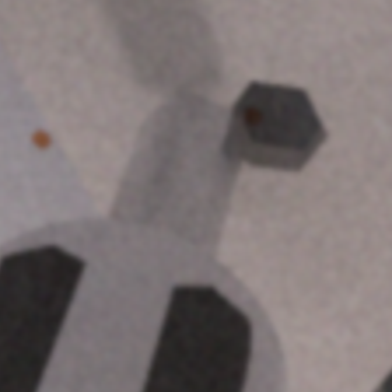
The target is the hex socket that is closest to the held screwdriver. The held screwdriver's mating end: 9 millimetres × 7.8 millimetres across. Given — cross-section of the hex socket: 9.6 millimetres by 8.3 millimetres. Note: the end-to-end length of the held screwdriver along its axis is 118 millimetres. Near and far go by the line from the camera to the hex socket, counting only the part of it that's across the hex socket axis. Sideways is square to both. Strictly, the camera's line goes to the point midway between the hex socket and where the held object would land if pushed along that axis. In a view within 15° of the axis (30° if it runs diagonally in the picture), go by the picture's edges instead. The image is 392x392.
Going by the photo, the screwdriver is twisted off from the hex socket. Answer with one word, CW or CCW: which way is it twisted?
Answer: CW
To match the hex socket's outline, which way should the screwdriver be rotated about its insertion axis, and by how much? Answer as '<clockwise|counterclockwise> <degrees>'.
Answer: counterclockwise 15
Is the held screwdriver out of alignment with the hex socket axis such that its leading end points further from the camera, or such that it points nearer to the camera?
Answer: further
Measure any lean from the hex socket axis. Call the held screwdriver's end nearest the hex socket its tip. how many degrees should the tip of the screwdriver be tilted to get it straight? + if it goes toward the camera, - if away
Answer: +4°
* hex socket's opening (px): (275, 127)
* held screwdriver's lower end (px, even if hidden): (194, 136)
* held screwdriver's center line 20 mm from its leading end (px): (165, 227)
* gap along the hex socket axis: 4.1 mm
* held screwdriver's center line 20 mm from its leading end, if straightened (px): (160, 239)
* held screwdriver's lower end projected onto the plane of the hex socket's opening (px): (200, 117)
